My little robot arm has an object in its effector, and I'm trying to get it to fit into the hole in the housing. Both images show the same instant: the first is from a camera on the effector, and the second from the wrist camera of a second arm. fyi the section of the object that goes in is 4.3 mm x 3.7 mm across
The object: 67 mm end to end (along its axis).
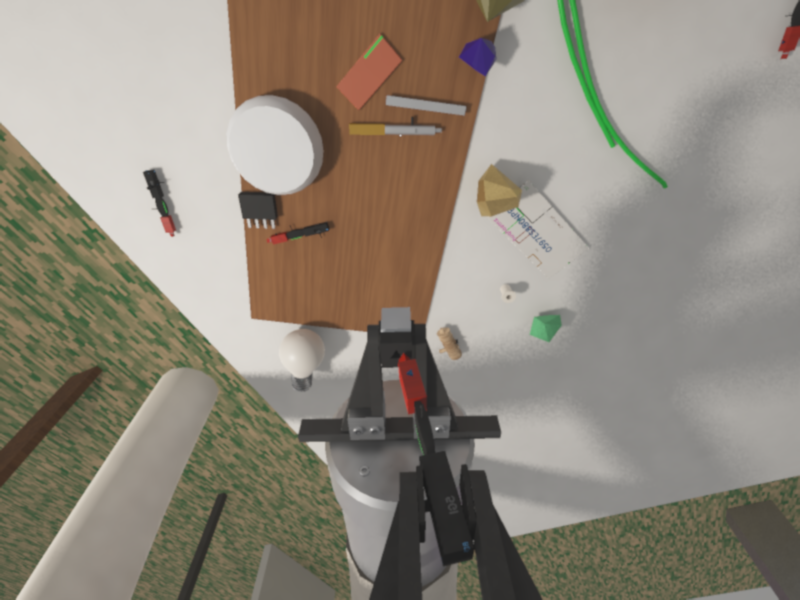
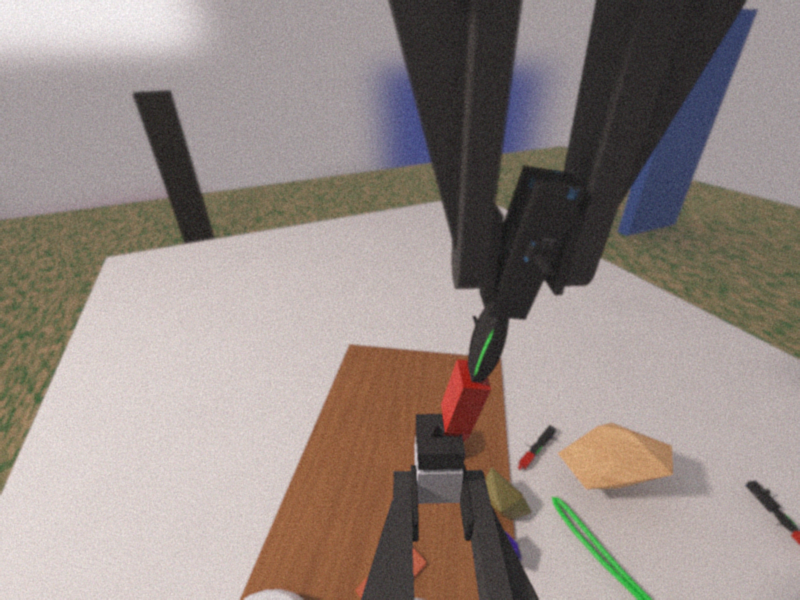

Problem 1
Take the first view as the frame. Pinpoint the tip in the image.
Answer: (404, 357)
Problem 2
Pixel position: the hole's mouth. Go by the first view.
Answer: (396, 355)
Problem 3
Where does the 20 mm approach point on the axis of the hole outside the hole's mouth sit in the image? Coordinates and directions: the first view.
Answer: (396, 396)
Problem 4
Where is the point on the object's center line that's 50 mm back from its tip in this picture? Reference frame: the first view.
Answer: (439, 487)
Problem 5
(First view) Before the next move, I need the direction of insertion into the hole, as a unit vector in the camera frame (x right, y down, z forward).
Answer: [-0.01, -0.57, 0.82]
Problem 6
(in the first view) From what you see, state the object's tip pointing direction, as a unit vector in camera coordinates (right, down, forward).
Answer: [-0.19, -0.61, 0.77]
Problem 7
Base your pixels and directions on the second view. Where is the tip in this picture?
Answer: (450, 431)
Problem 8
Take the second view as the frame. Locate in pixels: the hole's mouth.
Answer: (439, 432)
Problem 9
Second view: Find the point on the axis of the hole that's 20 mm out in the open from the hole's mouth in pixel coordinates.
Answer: (442, 376)
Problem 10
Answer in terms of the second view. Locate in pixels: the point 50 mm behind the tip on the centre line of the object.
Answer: (515, 270)
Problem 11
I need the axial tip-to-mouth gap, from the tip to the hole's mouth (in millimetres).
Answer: 0.6 mm
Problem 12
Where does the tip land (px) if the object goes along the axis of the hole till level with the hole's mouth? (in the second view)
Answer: (450, 433)
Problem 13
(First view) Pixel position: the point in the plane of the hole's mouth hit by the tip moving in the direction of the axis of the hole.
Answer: (404, 356)
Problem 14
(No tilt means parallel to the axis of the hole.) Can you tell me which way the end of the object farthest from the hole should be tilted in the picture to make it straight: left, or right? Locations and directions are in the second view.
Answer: Left
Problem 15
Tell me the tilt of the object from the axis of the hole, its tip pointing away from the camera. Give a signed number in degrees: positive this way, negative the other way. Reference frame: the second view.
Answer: 2
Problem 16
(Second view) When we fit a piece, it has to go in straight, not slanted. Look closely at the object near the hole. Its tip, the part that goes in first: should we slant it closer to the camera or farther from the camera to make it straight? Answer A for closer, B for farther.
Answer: A
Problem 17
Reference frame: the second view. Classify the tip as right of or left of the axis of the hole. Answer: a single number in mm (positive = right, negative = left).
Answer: 2.8
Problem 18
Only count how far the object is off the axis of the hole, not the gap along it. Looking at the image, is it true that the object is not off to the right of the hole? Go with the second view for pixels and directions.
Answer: No
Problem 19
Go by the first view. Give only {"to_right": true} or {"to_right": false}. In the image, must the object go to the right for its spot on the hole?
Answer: {"to_right": false}
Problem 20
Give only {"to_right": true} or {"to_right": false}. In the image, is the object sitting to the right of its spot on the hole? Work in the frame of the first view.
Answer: {"to_right": true}
